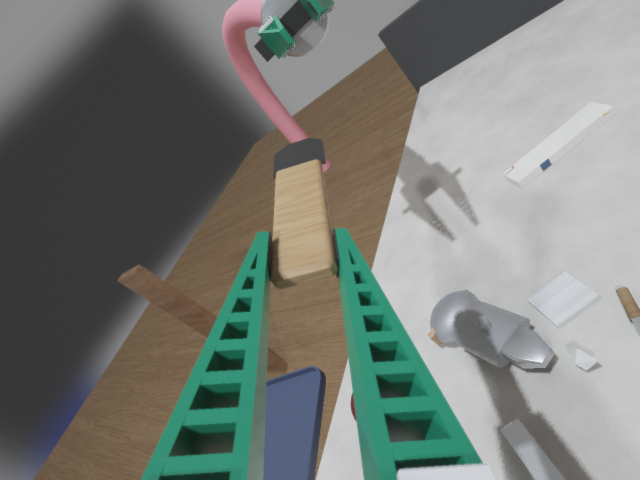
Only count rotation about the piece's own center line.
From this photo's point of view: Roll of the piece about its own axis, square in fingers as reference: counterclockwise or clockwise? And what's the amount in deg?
17° counterclockwise
